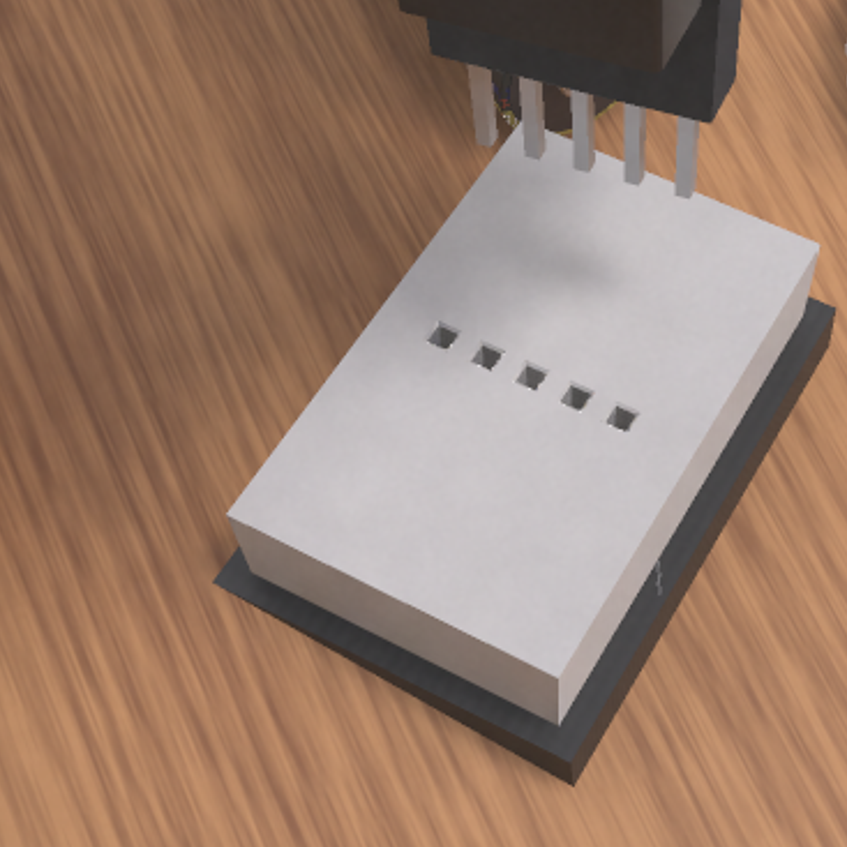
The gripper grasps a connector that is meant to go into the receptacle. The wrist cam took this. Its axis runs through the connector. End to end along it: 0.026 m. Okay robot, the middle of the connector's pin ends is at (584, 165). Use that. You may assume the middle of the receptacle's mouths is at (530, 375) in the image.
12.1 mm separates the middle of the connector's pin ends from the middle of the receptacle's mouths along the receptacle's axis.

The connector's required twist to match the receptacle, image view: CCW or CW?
CW
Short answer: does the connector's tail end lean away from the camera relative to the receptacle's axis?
yes
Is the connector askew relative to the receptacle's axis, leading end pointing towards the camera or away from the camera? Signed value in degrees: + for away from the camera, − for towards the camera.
-5
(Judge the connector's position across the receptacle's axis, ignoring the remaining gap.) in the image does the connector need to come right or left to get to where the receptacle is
left
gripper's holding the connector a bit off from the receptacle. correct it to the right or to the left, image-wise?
to the left
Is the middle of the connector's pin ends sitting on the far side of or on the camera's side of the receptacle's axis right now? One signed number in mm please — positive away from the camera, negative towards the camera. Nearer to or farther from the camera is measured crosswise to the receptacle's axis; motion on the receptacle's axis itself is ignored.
15
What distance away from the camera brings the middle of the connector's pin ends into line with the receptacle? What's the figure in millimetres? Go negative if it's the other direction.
-15
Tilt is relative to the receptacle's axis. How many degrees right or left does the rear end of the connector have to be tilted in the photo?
2° right.
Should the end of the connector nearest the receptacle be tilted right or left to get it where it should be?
left
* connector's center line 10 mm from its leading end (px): (581, 65)
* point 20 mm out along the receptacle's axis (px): (525, 219)
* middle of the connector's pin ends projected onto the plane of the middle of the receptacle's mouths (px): (582, 261)
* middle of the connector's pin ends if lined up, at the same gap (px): (527, 287)
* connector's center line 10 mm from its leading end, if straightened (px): (586, 72)
